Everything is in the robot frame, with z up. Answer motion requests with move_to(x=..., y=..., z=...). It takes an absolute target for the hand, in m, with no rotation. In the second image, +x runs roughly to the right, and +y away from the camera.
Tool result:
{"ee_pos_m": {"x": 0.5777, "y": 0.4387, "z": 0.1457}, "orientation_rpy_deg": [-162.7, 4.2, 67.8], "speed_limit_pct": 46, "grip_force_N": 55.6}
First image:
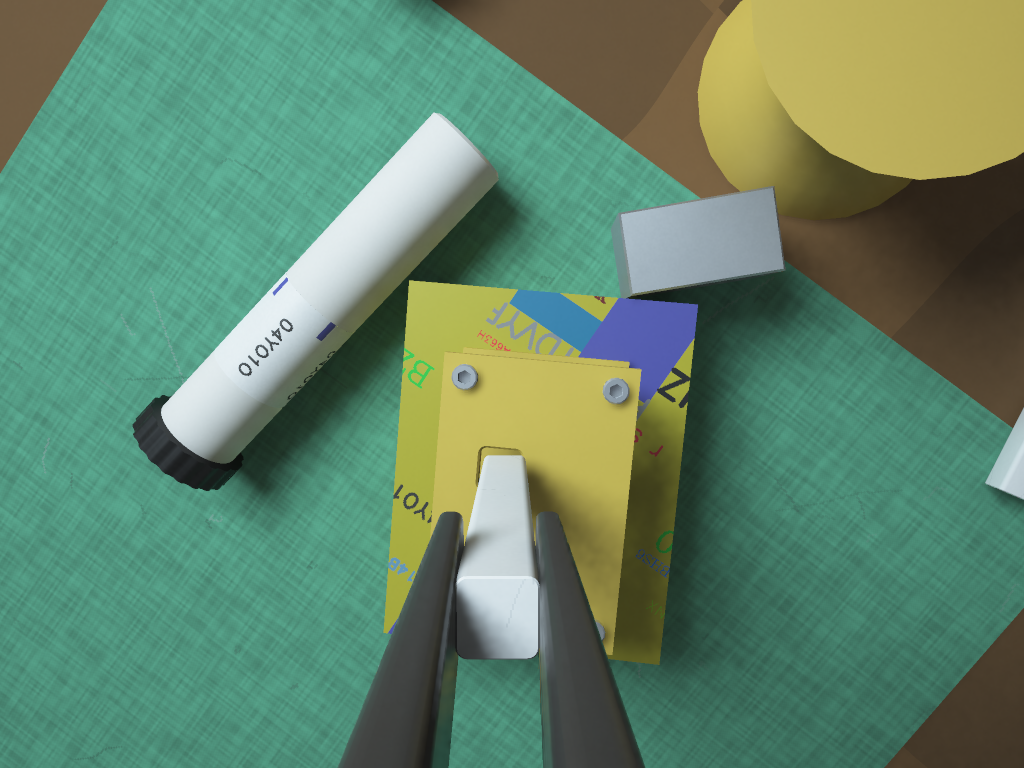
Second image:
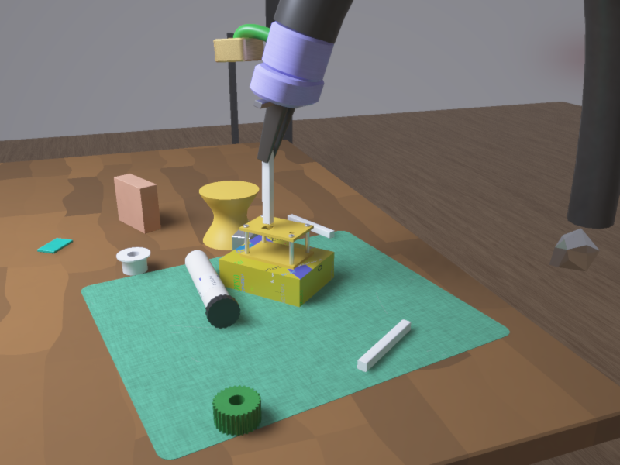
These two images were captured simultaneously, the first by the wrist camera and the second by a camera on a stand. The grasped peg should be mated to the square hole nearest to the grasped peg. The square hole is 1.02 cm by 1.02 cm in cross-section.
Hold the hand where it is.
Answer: move_to(x=0.5777, y=0.4387, z=0.1457)
